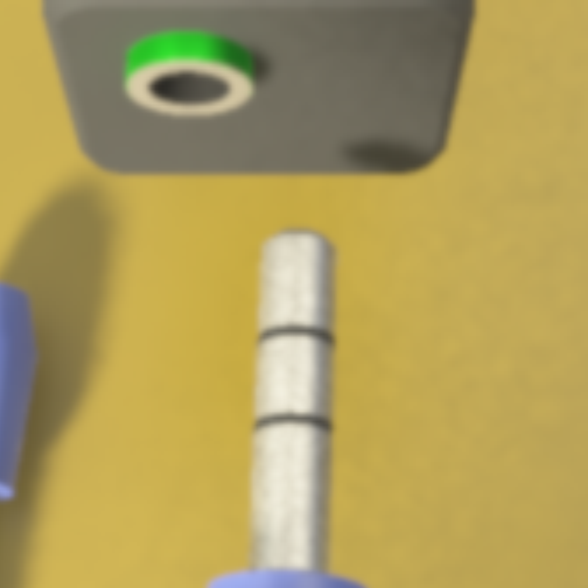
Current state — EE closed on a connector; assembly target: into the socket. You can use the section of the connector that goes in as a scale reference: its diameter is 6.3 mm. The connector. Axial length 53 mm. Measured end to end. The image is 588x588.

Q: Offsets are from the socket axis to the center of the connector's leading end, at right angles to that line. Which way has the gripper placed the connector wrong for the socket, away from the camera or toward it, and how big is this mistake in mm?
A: Away from the camera, 13 mm.
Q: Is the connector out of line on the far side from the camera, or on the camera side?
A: On the far side from the camera, 13 mm.
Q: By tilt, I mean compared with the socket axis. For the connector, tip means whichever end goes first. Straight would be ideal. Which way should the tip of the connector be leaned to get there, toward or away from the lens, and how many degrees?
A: Toward the lens, 4°
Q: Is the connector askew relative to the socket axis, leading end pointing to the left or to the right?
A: right
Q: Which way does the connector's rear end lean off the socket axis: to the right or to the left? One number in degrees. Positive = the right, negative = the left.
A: -2
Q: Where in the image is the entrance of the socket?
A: x=189, y=88
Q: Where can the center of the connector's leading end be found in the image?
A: x=300, y=239
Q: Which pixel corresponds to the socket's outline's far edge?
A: x=190, y=105
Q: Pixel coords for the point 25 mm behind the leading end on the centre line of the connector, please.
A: x=290, y=527
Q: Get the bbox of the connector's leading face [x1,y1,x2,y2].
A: [274, 228, 325, 250]
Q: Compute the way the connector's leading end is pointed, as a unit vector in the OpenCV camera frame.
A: [0.03, -0.91, 0.42]
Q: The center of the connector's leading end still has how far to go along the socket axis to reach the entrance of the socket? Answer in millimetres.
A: 8 mm
